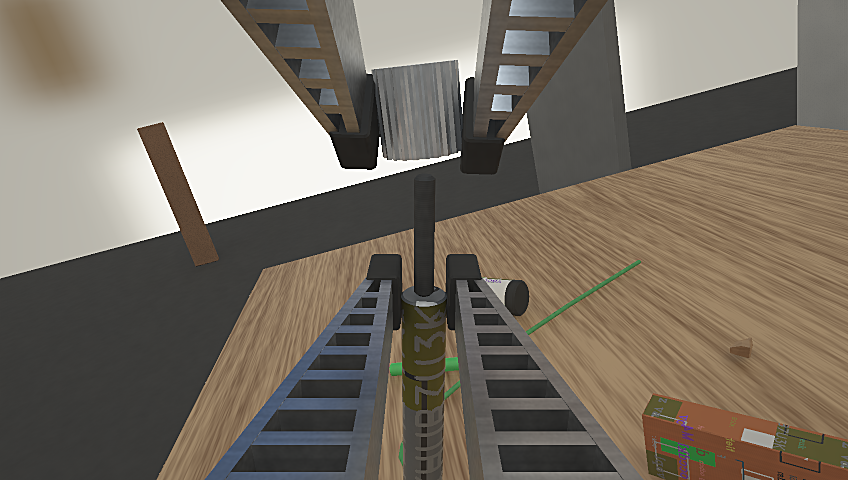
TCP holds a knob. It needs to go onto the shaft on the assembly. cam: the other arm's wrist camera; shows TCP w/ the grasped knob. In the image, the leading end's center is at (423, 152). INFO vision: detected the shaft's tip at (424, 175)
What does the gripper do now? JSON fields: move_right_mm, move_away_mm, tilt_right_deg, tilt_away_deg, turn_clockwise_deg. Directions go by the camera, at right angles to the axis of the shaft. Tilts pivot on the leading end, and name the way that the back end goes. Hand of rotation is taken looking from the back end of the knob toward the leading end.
{"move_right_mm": 0.3, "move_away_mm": 7.3, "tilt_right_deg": 6, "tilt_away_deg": -1, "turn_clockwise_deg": 0}
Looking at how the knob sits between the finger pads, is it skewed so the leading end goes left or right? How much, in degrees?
right, 8°
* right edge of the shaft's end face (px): (432, 175)
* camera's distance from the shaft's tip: 13.5 cm
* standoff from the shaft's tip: 7.5 mm
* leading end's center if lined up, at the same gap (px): (424, 147)
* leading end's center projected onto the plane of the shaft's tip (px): (423, 181)
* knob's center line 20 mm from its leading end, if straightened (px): (424, 67)
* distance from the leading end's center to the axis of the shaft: 7.3 mm
